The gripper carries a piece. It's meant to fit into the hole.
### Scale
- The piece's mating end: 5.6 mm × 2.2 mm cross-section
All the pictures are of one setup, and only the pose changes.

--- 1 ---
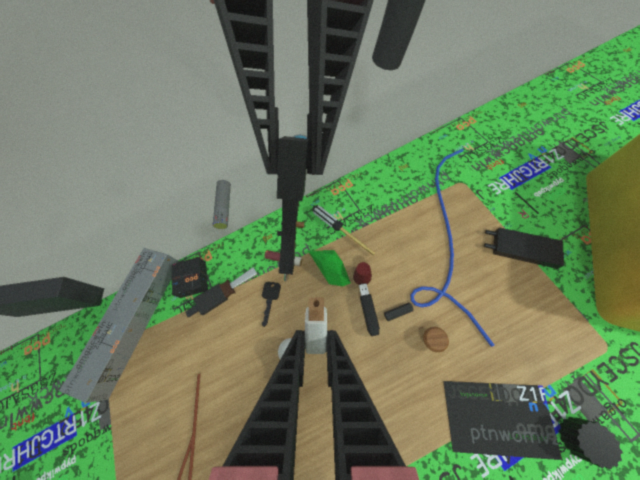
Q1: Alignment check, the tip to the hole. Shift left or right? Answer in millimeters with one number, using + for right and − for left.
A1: 14
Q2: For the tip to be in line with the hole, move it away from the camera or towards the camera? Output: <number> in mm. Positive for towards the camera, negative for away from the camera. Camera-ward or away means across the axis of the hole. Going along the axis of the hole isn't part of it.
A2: 5
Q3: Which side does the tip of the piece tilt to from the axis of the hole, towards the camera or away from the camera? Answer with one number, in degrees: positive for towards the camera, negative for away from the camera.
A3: -6
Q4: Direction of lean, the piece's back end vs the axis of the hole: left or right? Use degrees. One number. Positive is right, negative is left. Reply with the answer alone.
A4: 5

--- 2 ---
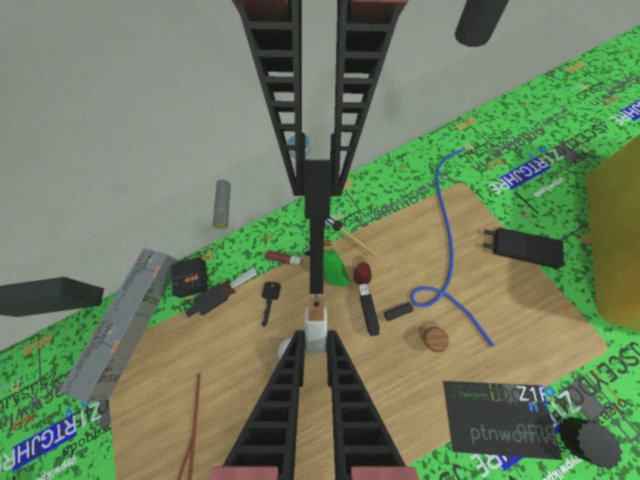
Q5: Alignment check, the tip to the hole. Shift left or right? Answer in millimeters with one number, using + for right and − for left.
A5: 0
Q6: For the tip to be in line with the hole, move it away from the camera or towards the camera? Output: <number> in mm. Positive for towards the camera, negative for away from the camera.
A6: 0
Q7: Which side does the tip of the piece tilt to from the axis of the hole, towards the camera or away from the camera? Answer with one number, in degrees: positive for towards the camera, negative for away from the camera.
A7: 0
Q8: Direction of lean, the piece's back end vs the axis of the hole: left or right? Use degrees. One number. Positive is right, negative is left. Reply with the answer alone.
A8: 0

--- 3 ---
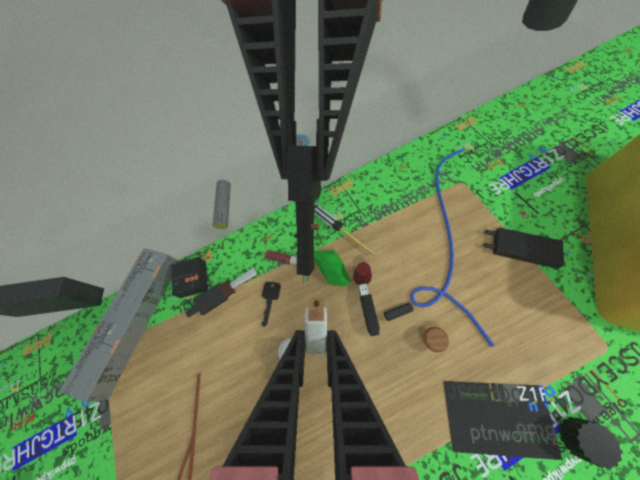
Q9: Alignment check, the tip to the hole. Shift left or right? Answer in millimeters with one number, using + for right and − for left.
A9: 5
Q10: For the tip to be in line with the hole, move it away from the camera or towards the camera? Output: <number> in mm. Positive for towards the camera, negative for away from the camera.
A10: 8
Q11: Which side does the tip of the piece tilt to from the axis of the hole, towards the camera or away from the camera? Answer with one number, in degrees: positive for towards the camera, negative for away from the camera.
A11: 0
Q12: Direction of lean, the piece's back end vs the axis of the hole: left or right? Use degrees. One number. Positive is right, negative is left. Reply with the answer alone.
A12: 0

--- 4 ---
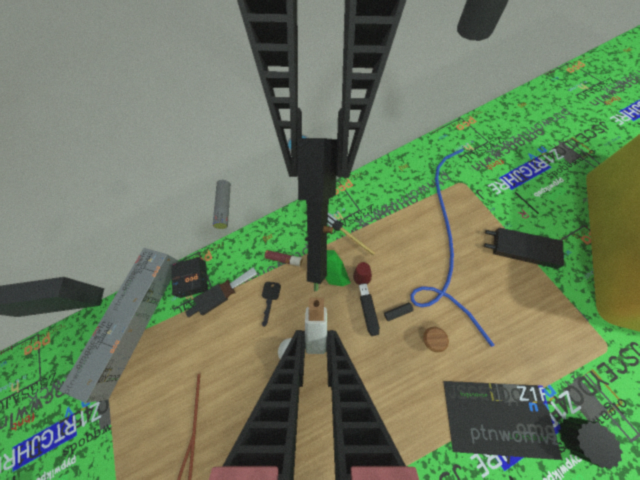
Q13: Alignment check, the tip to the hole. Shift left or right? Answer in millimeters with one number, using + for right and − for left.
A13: 0
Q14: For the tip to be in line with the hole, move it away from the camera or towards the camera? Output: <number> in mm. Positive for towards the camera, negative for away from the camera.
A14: -4
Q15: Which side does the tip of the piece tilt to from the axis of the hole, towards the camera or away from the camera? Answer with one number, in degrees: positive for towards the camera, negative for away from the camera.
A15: 0
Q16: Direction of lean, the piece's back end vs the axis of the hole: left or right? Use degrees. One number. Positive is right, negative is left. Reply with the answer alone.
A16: 0

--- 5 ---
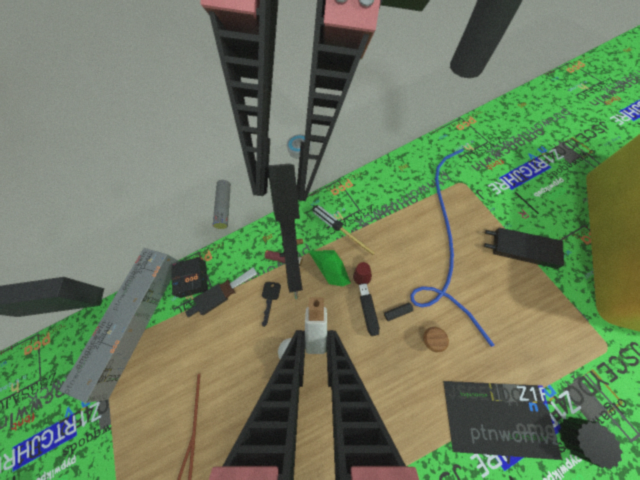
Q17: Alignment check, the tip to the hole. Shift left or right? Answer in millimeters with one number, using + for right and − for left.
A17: 10
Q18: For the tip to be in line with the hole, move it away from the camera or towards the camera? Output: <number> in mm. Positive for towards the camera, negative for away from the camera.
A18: 6
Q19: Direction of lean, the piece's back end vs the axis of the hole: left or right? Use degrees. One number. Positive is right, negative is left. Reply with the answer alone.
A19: -5

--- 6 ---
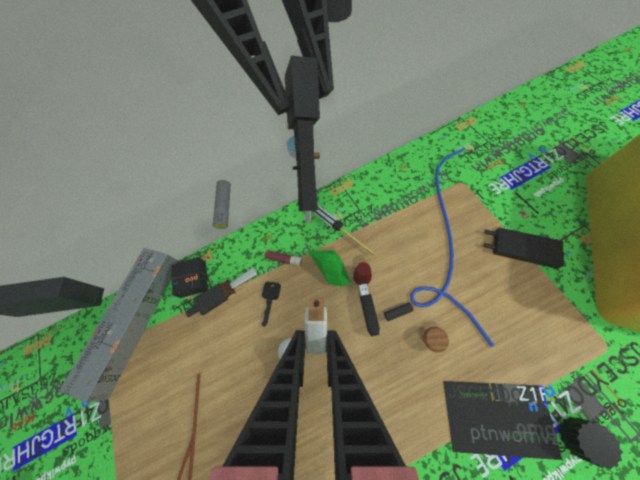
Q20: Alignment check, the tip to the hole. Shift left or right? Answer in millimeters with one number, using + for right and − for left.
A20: 4
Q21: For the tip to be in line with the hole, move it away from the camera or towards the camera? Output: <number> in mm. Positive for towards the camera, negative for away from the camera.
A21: 1
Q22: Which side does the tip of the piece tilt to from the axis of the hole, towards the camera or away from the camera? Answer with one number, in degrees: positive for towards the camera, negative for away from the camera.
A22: 13
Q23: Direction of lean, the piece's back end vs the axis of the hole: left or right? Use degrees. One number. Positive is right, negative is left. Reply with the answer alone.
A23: -4

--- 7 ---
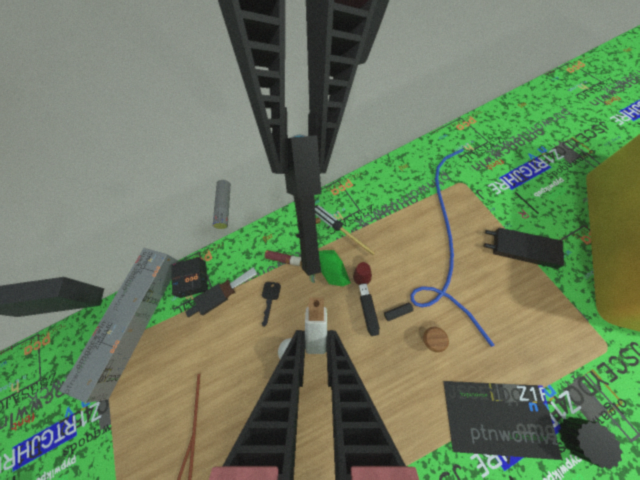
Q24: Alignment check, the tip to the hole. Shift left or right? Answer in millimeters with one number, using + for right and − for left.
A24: 2
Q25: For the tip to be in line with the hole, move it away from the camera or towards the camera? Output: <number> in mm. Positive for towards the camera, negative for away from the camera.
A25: 2
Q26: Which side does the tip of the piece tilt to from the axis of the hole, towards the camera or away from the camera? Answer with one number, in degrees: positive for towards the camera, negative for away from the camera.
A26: 0
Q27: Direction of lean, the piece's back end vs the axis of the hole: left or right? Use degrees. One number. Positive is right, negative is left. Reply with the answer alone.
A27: -5

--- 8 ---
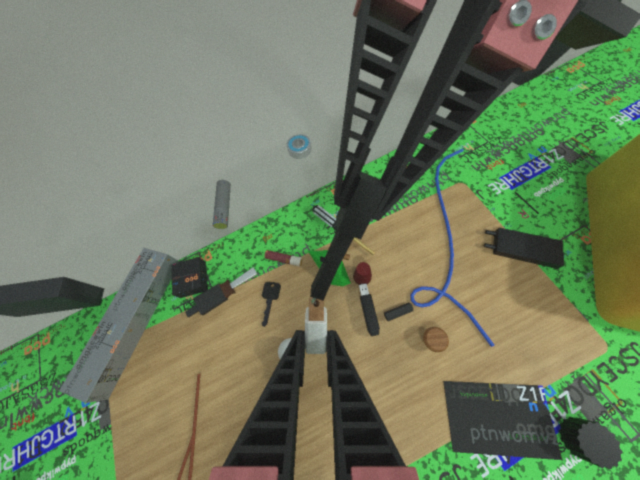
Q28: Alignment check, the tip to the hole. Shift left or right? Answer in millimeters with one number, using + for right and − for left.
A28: 1
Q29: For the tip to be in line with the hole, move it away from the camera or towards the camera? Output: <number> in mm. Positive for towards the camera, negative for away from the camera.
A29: 1
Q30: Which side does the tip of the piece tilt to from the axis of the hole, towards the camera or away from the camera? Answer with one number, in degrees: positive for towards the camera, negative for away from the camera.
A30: -7
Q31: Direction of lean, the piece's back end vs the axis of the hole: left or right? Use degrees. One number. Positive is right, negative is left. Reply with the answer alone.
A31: 20
